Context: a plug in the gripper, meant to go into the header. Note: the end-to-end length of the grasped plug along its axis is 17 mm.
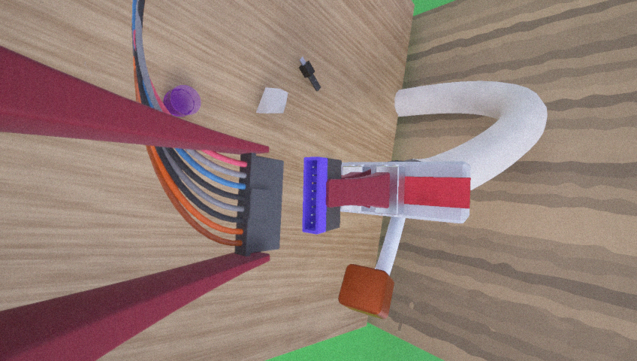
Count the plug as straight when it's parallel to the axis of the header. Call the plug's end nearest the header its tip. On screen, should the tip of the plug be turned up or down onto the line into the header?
up

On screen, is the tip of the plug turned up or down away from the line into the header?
down

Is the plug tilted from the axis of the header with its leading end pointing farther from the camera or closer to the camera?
Closer

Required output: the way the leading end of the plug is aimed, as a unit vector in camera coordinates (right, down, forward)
[0.65, 0.08, 0.76]

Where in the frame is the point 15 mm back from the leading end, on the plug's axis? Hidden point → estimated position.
[246, 203]

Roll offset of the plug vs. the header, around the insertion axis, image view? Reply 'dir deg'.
ccw 2

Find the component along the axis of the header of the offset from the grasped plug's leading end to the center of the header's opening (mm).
31.1 mm

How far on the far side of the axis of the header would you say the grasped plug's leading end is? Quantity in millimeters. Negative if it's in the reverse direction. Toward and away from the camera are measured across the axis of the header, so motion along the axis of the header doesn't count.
-3.8

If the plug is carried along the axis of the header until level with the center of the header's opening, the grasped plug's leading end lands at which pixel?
[317, 199]

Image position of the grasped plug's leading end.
[276, 204]

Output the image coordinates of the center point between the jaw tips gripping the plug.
[257, 202]

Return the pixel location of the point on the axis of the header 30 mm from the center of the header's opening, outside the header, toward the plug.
[271, 198]

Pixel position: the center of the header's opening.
[310, 195]

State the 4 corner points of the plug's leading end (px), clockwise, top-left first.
[273, 161], [284, 160], [280, 249], [269, 247]

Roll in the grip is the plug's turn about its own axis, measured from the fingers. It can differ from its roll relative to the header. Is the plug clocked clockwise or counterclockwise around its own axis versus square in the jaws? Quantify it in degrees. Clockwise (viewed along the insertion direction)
0 deg
